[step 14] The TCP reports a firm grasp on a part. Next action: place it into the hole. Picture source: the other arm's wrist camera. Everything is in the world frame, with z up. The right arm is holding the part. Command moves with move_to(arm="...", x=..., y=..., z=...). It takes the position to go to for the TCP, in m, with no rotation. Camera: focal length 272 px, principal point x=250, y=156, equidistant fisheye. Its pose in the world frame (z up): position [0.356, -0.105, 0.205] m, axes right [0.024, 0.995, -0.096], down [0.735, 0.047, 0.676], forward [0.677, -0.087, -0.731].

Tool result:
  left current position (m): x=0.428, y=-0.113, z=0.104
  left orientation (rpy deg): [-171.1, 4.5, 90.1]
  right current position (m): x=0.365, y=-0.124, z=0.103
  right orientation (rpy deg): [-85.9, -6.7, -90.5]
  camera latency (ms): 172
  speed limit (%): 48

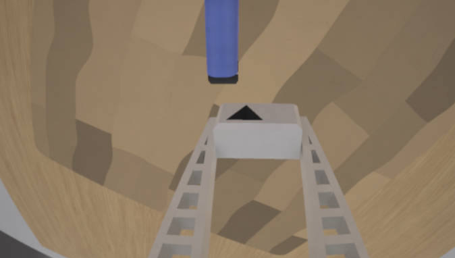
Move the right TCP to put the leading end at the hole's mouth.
move_to(arm="right", x=0.378, y=-0.115, z=0.108)
